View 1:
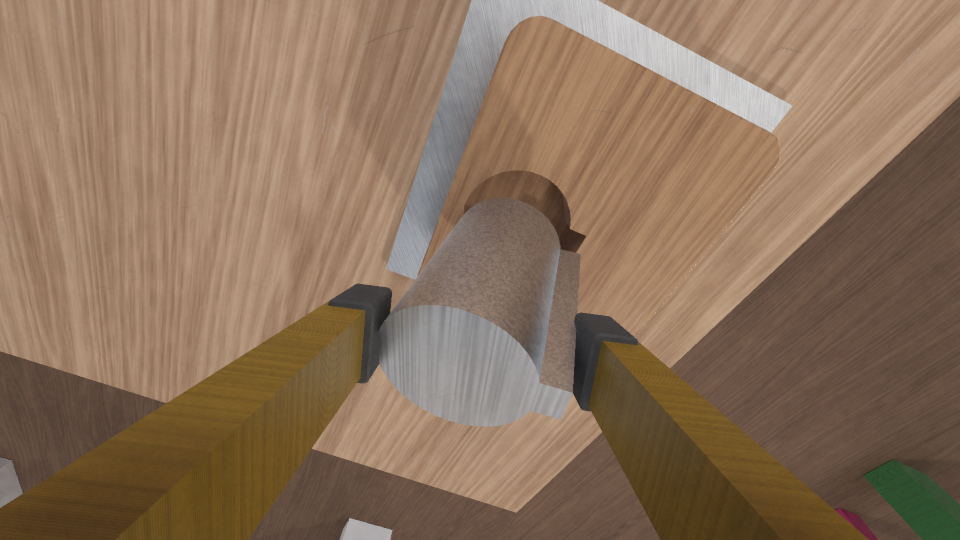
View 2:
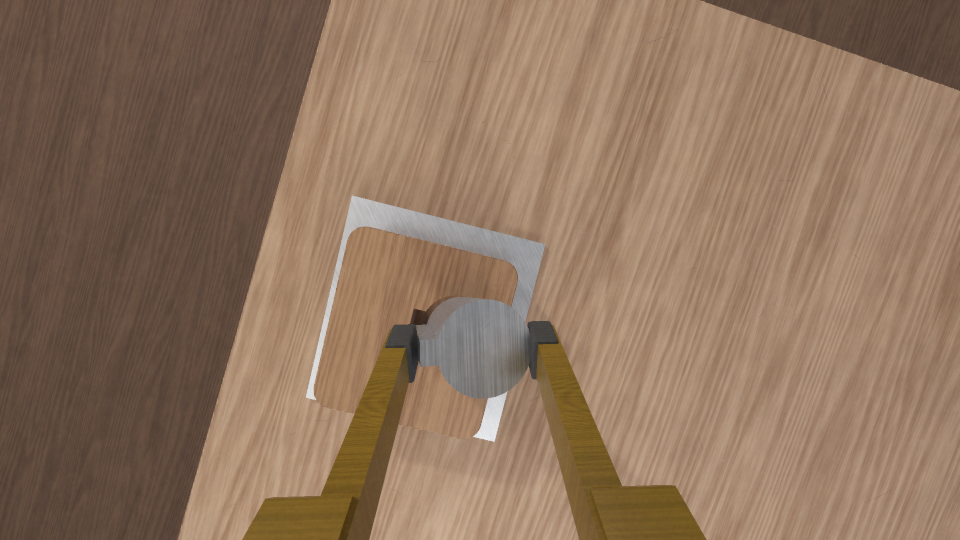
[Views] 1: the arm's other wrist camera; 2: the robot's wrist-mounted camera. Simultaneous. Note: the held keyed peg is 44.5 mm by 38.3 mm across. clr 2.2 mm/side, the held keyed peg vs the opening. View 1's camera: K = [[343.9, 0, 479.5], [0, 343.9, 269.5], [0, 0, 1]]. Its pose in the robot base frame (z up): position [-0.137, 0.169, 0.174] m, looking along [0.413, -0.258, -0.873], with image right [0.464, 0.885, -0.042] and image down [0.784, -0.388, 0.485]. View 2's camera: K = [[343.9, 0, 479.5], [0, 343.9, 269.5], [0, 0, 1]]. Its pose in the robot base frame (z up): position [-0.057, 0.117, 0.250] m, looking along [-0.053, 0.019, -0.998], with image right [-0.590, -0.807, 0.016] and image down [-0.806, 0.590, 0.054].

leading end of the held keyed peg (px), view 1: (505, 249)
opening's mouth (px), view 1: (515, 225)
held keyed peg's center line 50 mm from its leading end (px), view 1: (462, 350)
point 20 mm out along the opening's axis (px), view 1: (518, 247)
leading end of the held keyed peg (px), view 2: (460, 331)
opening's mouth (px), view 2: (455, 331)
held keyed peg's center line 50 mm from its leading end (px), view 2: (481, 345)
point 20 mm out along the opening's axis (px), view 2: (453, 339)
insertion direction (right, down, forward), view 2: [-0.02, -0.05, 1.00]
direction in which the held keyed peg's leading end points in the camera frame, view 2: [-0.22, 0.06, 0.97]
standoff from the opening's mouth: 15.7 mm
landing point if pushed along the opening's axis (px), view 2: (462, 325)
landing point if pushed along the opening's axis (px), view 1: (504, 232)
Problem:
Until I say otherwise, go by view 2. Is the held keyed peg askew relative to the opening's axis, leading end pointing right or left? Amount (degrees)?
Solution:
left, 12°
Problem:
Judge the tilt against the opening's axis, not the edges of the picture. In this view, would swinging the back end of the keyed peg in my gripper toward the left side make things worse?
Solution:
No
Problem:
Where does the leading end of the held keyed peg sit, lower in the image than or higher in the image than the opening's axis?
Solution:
higher
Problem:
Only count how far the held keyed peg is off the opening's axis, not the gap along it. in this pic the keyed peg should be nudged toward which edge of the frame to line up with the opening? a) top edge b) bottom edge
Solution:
b
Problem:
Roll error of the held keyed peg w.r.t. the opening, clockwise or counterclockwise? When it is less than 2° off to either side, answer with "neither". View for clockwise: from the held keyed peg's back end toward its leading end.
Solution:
counterclockwise
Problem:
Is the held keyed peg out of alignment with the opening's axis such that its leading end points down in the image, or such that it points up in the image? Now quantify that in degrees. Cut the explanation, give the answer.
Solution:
down, 6°
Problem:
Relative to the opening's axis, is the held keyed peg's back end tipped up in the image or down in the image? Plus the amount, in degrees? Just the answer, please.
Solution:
up, 6°
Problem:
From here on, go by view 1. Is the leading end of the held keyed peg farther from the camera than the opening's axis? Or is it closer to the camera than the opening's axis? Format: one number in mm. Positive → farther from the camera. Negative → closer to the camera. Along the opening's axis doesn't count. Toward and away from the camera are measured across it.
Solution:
+2.2
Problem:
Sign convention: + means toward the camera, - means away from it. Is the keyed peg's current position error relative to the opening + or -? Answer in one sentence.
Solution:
The error is -.
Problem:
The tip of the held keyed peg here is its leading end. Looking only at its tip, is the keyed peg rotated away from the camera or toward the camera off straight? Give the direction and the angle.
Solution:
Toward the camera, 3°
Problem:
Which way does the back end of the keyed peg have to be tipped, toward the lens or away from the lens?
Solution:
Toward the lens
